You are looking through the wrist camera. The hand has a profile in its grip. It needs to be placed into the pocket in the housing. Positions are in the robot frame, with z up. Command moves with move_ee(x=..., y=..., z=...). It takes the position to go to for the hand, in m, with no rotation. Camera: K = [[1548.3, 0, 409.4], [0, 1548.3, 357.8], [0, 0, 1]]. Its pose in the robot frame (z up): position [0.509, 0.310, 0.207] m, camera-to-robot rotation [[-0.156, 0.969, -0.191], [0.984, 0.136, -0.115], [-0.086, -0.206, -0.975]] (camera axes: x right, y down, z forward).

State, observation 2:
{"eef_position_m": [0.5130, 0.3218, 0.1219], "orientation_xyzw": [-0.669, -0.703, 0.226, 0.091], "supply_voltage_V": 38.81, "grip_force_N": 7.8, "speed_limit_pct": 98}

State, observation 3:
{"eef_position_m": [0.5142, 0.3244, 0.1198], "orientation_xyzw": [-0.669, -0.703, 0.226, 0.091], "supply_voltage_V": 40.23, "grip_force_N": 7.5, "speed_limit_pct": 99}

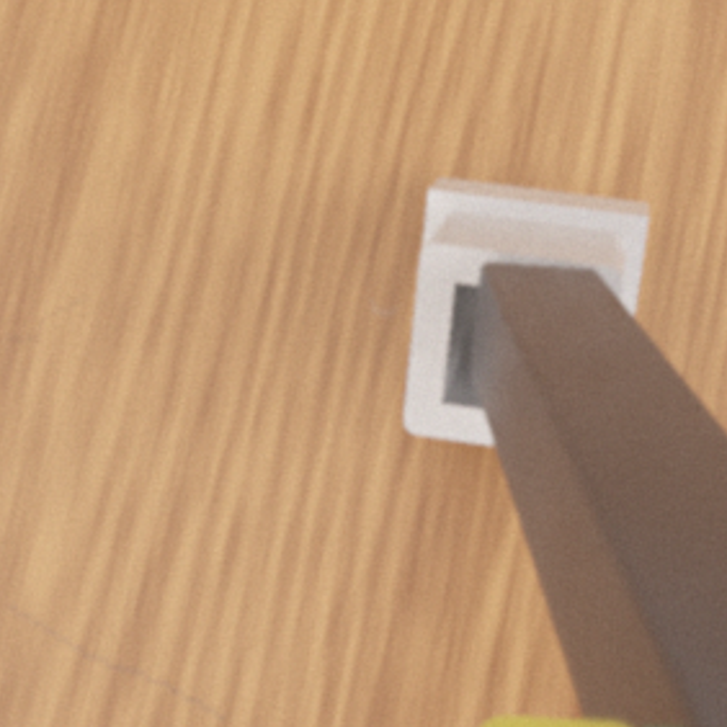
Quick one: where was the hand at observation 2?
[0.5130, 0.3218, 0.1219]
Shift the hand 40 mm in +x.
move_ee(x=0.5542, y=0.3244, z=0.1198)
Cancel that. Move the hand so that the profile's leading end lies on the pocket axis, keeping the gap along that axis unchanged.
move_ee(x=0.5182, y=0.3218, z=0.1176)
